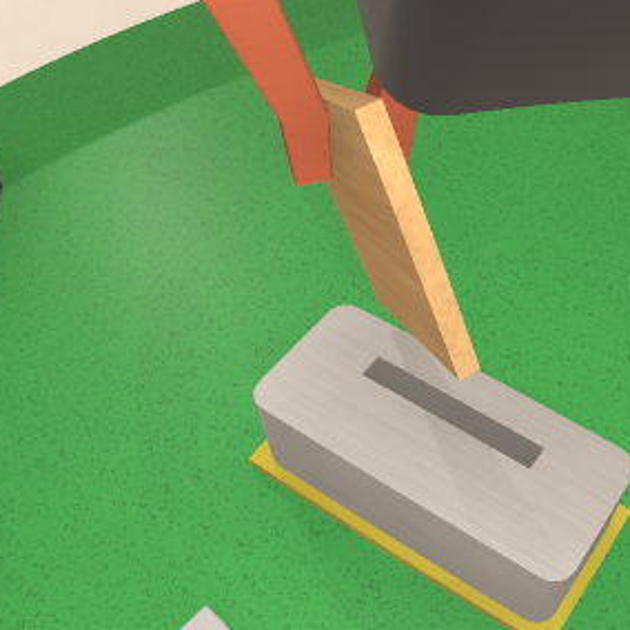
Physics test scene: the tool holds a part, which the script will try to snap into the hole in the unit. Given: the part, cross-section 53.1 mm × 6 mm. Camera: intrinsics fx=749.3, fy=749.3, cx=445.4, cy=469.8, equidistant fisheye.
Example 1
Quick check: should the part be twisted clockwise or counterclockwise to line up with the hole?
counterclockwise

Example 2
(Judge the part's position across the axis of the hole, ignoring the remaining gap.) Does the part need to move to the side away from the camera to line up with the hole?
No

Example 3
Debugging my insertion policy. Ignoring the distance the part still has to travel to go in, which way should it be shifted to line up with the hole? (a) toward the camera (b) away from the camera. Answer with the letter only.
a

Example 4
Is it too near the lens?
No

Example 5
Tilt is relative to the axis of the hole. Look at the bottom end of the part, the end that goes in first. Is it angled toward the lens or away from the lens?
toward

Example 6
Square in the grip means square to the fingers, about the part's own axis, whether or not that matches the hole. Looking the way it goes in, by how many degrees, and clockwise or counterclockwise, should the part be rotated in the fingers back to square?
It should be rotated 7° clockwise back to square.

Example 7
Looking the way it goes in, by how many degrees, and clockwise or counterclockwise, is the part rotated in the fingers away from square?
It's rotated 7° counterclockwise away from square.

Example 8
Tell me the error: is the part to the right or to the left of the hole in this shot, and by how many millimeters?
To the left, 7.8 millimeters

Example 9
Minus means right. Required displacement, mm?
-7.8 mm

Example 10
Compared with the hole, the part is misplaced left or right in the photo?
Left

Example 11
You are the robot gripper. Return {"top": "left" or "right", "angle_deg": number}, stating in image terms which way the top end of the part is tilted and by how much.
{"top": "left", "angle_deg": 19}

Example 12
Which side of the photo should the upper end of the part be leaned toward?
The right.

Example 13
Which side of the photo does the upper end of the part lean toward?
The left.
